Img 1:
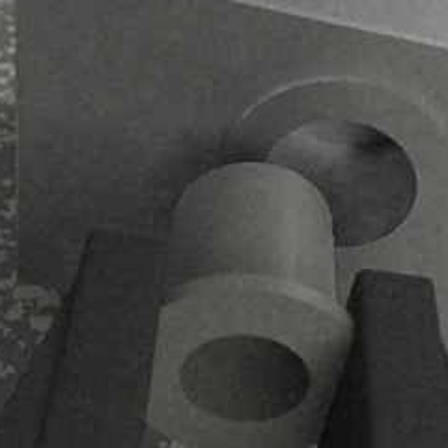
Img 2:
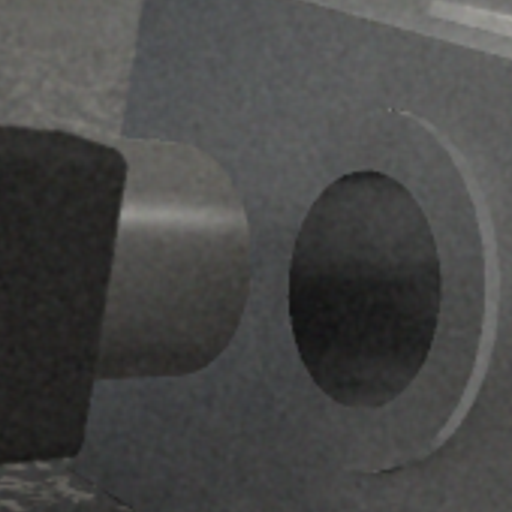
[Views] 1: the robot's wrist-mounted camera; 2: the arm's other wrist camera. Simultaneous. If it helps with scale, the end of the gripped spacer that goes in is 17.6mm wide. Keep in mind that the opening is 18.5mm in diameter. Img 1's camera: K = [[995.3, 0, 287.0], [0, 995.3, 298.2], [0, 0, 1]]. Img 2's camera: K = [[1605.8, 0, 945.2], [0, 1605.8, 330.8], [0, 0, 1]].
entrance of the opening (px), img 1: [338, 186]
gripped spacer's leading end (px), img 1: [253, 227]
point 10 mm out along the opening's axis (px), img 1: [332, 240]
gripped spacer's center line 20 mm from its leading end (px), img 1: [245, 359]
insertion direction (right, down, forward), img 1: [0.10, -0.67, 0.73]
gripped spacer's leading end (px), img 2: [172, 259]
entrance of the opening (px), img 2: [361, 289]
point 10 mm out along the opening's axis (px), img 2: [243, 286]
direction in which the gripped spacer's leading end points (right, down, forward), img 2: [0.47, -0.02, 0.88]
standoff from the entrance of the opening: 10.2 mm
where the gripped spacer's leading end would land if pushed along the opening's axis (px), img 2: [292, 264]
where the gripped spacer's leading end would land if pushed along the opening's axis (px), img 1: [263, 173]

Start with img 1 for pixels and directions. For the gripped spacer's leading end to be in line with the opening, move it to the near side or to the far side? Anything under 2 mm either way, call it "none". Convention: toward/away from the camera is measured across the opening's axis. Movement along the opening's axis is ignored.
none

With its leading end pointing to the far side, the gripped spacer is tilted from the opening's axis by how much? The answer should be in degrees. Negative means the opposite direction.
-1

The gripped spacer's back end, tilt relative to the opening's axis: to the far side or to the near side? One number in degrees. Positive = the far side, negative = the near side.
1

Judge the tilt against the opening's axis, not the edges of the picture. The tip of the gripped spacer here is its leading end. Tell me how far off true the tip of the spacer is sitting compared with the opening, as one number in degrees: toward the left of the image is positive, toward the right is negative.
5°
